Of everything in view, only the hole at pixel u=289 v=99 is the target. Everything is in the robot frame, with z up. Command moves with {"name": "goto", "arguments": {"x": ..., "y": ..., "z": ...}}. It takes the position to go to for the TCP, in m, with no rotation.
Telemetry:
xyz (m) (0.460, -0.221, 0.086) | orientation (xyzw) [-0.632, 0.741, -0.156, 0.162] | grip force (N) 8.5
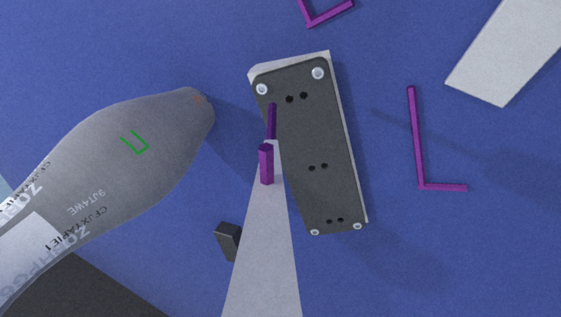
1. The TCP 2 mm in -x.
{"name": "goto", "arguments": {"x": 0.458, "y": -0.221, "z": 0.086}}
